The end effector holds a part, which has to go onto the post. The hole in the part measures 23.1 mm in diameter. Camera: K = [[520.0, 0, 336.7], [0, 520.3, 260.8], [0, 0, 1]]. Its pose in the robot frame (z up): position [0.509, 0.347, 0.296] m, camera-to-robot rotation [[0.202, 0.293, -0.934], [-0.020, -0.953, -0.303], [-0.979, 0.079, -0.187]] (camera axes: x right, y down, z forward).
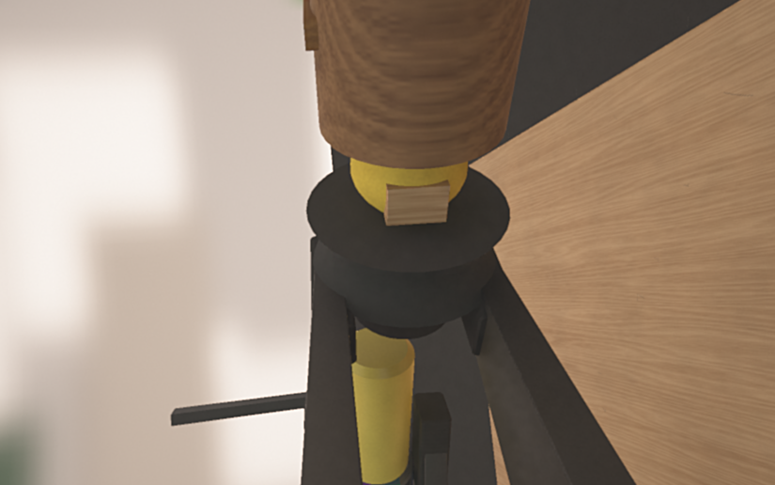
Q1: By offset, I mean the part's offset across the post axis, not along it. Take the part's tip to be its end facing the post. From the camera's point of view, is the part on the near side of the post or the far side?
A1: The far side.
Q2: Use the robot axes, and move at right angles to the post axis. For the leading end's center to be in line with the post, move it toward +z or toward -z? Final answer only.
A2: +z
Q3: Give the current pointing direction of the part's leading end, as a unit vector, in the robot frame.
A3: [-0.39, -0.91, -0.11]
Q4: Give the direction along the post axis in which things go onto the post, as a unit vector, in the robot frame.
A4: [-0.24, -0.97, -0.06]
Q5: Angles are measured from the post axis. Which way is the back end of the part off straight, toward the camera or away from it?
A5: Toward the camera, by 9°.
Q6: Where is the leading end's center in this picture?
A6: [400, 301]
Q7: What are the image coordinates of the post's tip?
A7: [376, 346]
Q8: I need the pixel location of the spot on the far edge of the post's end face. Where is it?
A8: [377, 327]
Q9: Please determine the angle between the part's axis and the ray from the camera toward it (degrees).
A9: 44 degrees
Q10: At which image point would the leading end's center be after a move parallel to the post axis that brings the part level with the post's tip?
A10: [399, 345]
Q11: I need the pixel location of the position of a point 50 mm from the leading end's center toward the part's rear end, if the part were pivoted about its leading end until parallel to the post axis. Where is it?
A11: [408, 112]
